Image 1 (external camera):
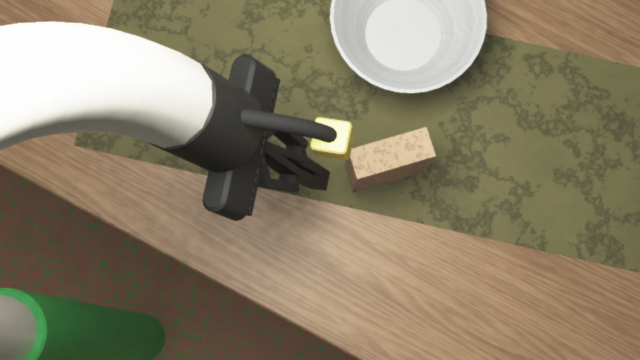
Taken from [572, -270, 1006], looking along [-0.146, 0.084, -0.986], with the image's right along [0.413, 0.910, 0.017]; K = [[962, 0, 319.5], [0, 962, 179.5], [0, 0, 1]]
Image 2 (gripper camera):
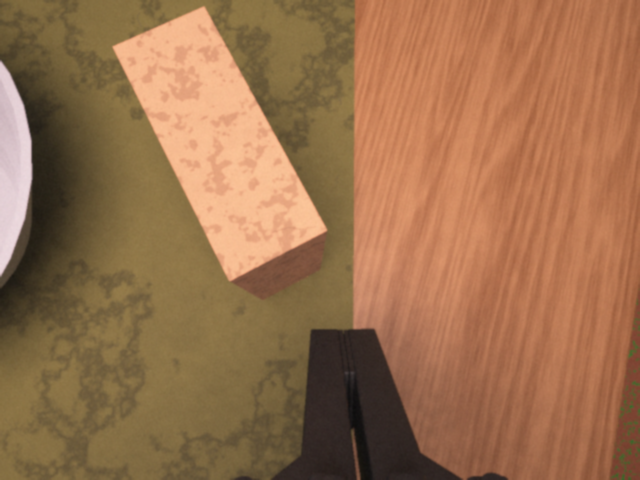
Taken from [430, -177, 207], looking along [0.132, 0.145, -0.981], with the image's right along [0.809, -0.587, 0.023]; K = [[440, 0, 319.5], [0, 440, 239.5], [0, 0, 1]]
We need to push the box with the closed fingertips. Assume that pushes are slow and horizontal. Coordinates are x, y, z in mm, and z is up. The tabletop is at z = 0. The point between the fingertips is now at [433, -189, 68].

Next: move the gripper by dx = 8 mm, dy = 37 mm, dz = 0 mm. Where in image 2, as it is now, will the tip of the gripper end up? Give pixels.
[295, 243]

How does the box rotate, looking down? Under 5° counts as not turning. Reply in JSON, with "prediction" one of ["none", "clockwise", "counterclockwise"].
{"prediction": "none"}

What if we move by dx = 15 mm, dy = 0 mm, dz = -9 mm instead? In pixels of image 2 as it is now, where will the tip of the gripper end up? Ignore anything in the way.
[376, 325]

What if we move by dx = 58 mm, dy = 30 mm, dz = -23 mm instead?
[413, 193]

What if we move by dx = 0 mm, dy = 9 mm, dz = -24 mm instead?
[322, 329]

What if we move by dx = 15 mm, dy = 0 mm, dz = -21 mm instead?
[372, 324]
